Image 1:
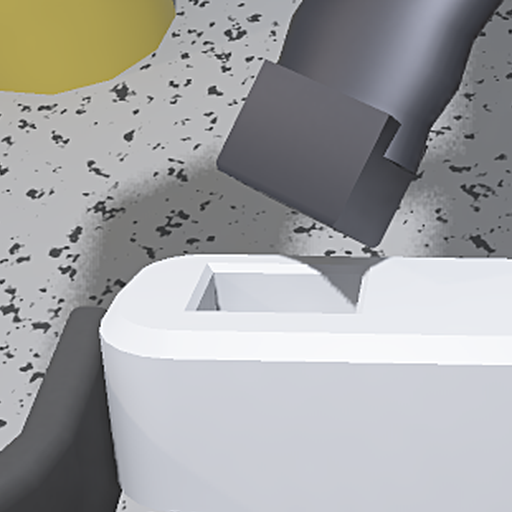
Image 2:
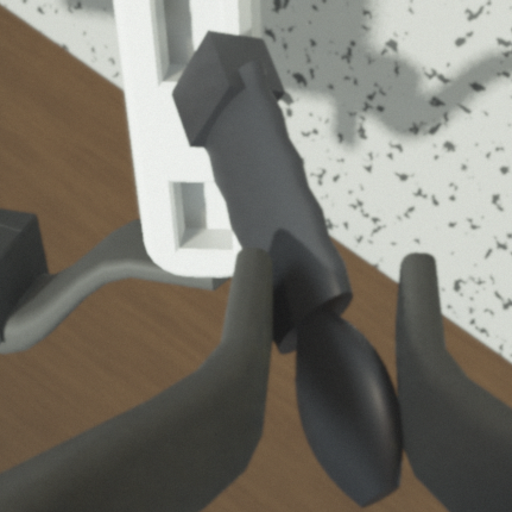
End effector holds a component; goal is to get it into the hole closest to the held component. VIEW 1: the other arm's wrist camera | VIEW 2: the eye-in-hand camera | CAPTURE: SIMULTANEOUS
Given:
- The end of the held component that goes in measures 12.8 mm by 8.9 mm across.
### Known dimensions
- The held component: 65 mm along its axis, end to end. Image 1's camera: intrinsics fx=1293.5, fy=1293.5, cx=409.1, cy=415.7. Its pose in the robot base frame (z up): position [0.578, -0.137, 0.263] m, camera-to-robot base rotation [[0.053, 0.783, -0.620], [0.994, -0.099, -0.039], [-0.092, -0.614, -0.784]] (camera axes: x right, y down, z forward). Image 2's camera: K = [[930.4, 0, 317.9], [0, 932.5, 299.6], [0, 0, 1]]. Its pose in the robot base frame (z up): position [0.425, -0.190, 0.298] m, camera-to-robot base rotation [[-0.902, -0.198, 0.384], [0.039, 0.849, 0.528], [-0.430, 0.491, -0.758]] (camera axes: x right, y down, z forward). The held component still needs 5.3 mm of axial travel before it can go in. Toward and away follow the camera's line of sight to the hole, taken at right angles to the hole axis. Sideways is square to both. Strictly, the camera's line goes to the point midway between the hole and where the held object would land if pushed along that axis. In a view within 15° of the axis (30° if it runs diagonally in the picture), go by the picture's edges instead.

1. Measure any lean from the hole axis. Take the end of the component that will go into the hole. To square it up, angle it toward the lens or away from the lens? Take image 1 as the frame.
Away from the lens
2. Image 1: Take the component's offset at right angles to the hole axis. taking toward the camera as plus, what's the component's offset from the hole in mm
-4.3 mm
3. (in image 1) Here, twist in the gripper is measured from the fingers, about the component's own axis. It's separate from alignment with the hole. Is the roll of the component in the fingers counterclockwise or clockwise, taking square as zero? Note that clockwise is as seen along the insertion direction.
clockwise
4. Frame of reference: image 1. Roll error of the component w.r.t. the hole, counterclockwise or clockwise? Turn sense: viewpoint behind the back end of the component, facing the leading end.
clockwise
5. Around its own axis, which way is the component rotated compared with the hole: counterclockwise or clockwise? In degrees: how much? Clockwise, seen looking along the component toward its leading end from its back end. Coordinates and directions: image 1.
clockwise, 27.3 degrees
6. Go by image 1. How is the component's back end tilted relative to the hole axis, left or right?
right
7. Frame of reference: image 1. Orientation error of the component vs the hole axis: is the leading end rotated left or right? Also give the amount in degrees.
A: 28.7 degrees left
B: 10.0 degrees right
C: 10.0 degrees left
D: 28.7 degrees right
A
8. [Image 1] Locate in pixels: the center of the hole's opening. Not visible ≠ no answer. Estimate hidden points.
(281, 287)
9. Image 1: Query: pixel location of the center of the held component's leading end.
(296, 209)
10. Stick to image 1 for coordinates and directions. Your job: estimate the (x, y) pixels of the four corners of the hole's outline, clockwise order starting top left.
(212, 265), (363, 267), (354, 310), (193, 308)
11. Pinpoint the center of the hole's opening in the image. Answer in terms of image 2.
(189, 42)
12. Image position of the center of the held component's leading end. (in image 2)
(215, 64)
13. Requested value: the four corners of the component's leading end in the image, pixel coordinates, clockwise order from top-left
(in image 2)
(207, 29), (260, 37), (222, 95), (172, 90)
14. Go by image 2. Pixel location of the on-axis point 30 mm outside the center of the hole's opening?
(153, 142)
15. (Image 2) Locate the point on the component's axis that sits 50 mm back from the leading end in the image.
(336, 381)
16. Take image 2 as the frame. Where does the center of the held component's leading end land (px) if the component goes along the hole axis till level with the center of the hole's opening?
(220, 49)
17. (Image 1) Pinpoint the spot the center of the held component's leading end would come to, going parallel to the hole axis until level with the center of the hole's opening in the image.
(298, 267)
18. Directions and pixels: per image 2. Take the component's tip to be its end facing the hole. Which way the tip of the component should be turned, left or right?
It should be turned to the right.
